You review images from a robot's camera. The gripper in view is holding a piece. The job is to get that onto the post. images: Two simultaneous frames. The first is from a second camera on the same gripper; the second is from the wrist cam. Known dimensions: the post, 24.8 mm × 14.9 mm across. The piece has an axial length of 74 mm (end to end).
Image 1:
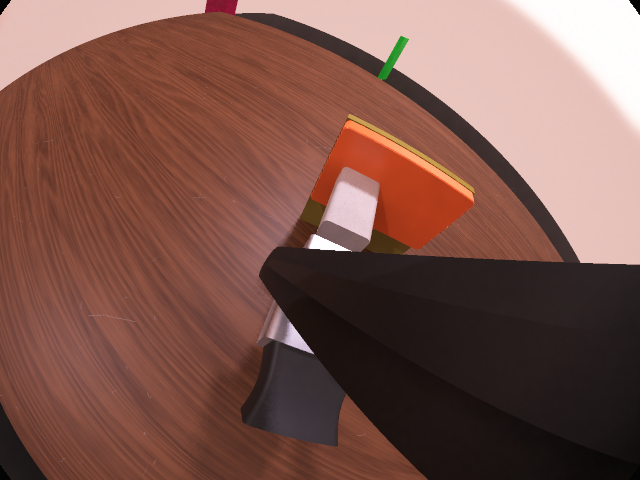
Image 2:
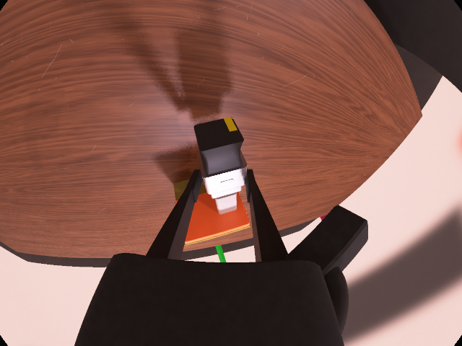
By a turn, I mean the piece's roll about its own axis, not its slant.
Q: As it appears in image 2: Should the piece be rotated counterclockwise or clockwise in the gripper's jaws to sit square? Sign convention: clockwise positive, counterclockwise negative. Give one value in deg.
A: 17
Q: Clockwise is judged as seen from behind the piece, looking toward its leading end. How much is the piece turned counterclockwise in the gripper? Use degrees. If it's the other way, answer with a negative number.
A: 17
